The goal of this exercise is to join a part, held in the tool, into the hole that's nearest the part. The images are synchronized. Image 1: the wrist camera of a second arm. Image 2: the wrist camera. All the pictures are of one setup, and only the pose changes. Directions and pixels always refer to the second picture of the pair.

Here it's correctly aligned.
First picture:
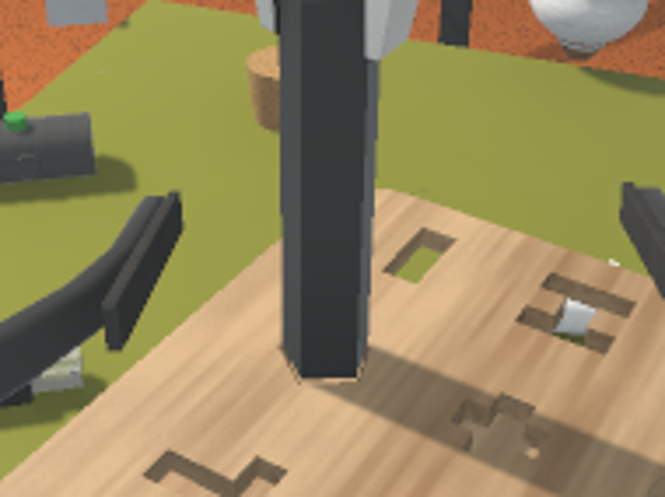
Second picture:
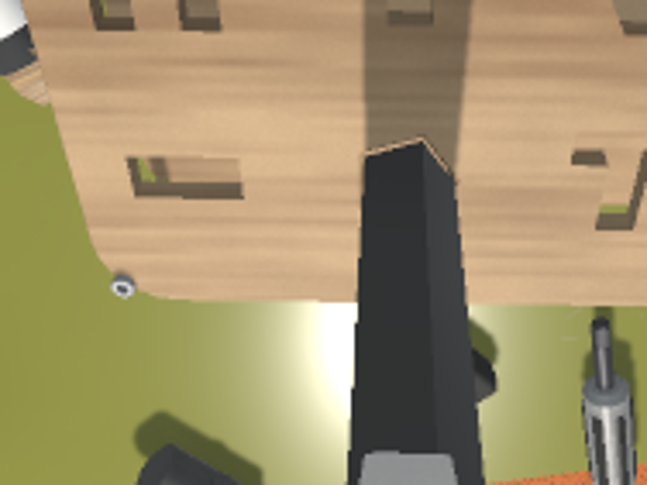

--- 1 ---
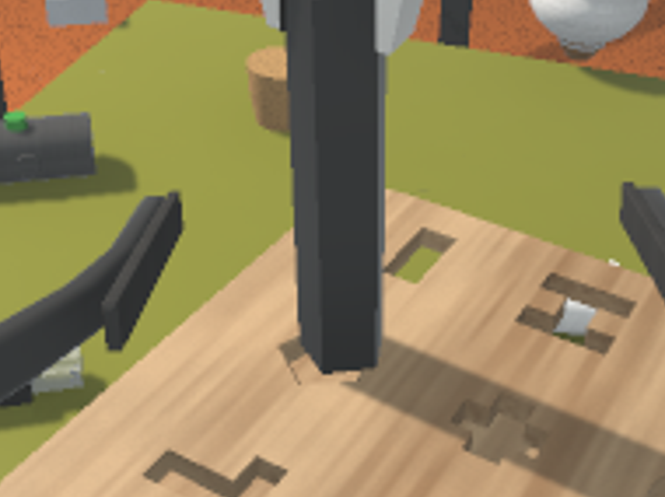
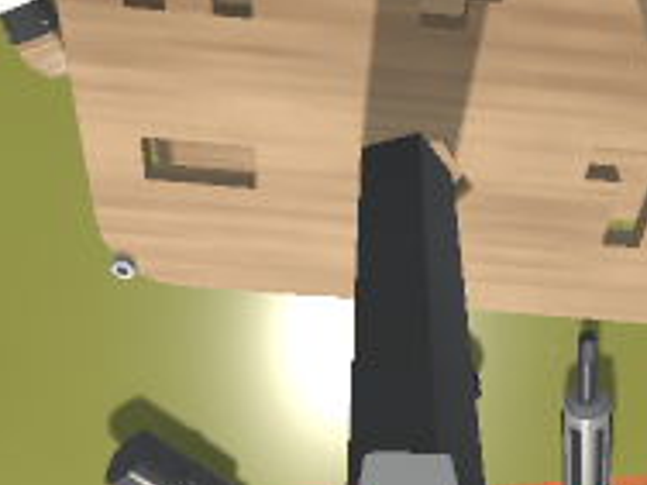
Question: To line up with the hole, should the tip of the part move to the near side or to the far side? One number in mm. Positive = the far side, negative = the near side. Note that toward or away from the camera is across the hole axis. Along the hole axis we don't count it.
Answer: +3.0
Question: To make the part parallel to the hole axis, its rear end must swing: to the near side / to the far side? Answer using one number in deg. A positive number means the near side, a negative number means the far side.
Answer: +2
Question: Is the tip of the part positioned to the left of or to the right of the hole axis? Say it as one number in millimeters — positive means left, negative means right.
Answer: +4.0
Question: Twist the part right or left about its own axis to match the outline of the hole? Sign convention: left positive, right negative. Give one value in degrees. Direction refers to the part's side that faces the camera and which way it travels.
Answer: -5

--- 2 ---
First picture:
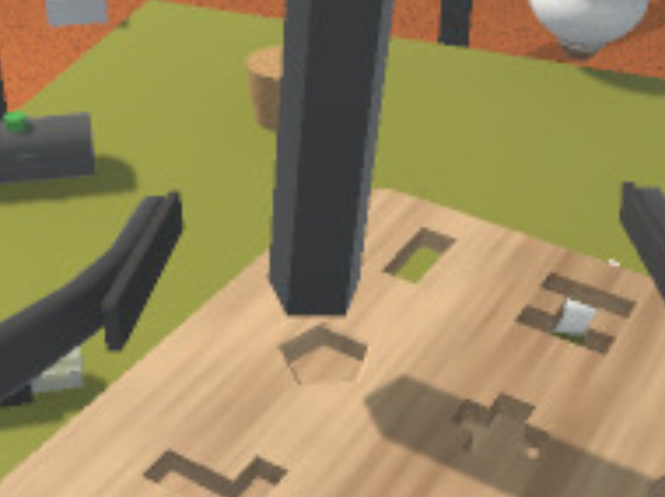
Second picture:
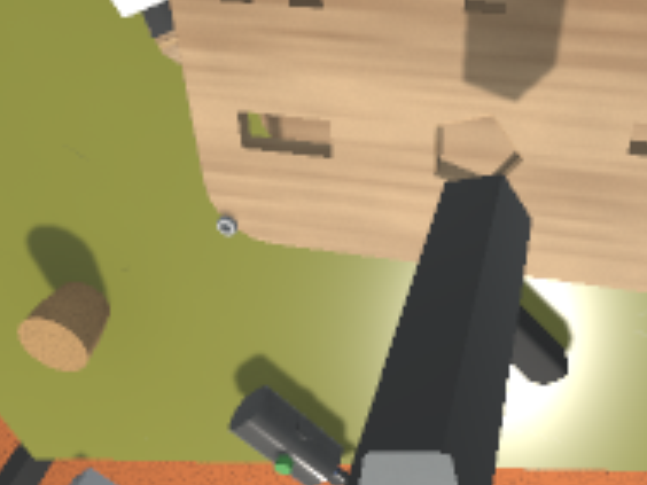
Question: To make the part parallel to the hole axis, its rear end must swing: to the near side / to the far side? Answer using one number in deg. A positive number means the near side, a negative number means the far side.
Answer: -4
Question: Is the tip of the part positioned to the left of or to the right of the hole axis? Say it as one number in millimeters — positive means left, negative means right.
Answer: -5.3
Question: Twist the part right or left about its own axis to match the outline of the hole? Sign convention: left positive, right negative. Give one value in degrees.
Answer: +1

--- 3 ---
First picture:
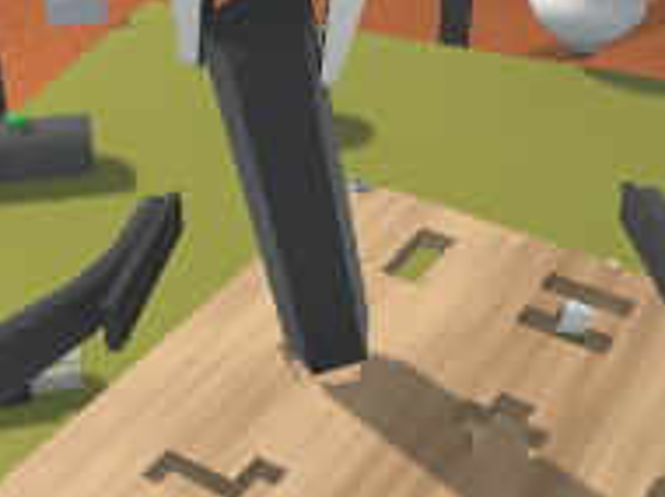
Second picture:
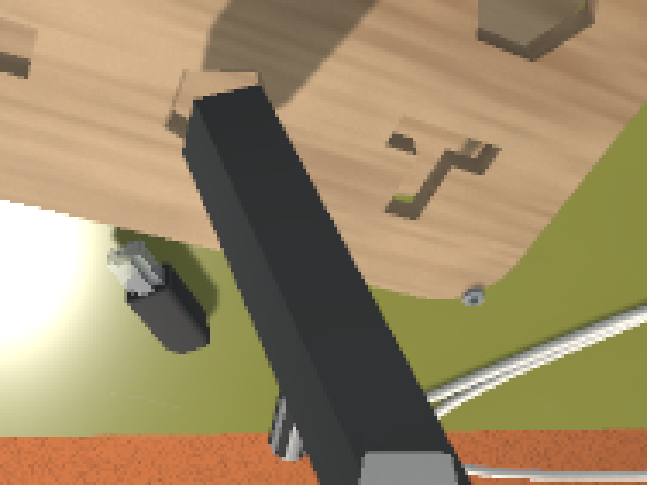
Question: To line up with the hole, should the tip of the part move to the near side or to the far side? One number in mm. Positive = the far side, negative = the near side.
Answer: +1.3
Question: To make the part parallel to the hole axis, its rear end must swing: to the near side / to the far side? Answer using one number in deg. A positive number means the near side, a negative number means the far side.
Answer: +6
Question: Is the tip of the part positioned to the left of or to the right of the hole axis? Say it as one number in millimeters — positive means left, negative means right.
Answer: -1.9
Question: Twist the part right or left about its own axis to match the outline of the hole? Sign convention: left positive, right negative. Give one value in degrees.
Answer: -8
